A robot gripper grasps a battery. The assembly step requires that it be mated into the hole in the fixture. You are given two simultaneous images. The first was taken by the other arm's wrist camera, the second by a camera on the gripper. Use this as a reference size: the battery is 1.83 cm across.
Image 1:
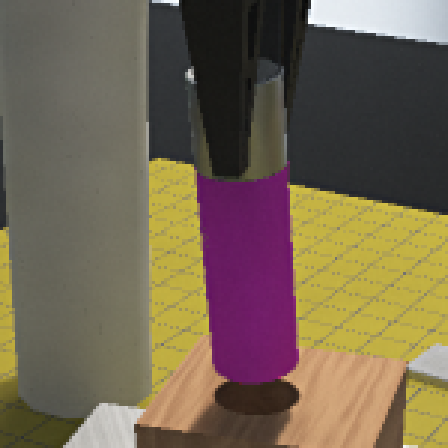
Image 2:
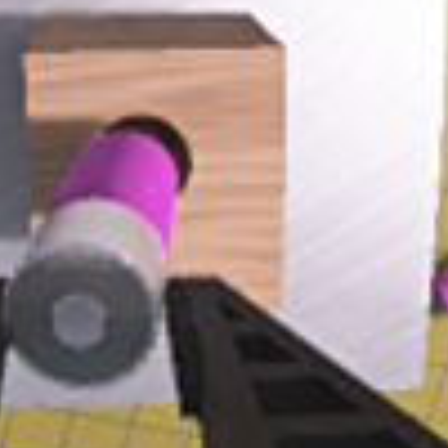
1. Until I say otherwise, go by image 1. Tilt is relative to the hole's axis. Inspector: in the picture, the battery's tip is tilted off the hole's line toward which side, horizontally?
Right
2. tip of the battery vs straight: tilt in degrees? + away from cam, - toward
+5°
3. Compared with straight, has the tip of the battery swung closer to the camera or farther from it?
farther
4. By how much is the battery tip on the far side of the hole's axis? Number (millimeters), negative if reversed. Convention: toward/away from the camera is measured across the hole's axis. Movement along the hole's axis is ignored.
-3.2
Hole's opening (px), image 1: [257, 395]
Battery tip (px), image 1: [255, 362]
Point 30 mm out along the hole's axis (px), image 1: [258, 267]
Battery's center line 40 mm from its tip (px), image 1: [243, 190]
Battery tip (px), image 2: [124, 182]
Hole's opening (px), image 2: [140, 164]
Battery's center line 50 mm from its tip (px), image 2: [93, 277]
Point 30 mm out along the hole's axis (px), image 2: [149, 217]
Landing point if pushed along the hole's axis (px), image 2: [122, 167]
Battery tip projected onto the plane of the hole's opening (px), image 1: [255, 401]
